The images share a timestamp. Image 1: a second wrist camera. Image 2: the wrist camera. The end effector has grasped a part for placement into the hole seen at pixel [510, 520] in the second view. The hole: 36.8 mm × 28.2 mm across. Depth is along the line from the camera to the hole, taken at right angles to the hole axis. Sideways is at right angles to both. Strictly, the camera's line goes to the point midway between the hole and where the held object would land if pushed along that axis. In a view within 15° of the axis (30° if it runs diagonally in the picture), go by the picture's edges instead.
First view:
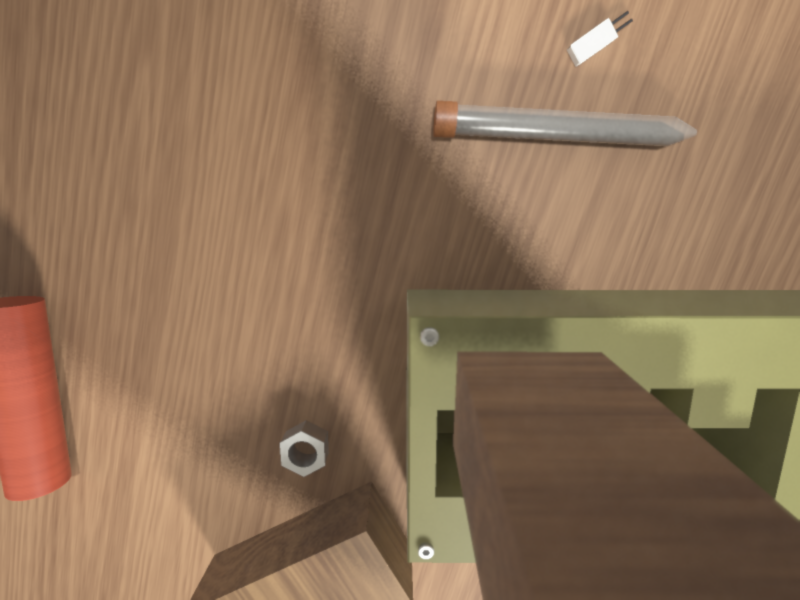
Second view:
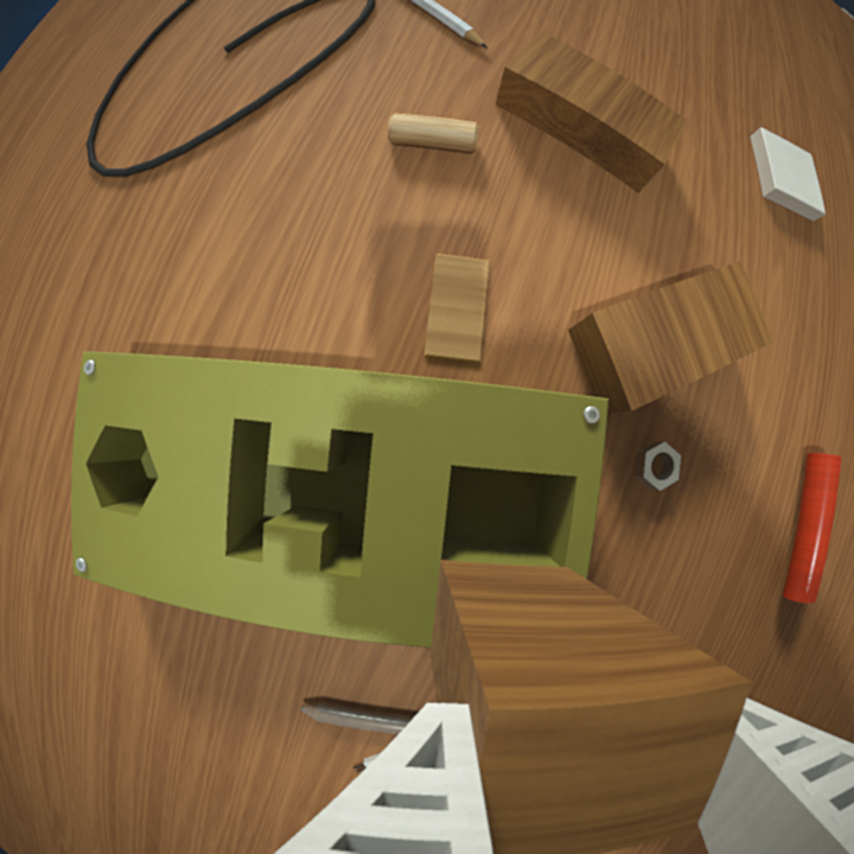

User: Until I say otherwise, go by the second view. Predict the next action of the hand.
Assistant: Swing the part's tail end 3 degrees toward the bottom of the picture, pivoting on its tip. Move the part 0.4 cm right and 2.3 cm toward the top of the picture. Then push it straight in.
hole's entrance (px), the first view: (499, 455)
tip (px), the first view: (524, 399)
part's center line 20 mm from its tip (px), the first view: (553, 451)
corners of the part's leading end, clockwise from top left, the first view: (457, 351), (601, 351), (587, 445), (453, 444)
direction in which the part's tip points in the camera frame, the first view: [0.01, -0.27, 0.96]
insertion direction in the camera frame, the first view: [0.00, -0.21, 0.98]
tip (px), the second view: (499, 610)
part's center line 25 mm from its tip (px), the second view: (521, 645)
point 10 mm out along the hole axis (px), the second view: (518, 527)
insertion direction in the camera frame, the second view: [-0.02, 0.02, 1.00]
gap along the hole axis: 1.2 cm
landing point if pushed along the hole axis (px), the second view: (492, 596)
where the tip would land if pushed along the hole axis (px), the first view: (512, 380)

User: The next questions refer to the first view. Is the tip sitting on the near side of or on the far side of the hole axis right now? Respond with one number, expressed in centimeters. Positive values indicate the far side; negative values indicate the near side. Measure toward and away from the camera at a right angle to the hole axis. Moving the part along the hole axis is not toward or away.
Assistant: -1.9

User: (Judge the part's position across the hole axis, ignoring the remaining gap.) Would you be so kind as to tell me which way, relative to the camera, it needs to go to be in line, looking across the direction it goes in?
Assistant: Away from the camera
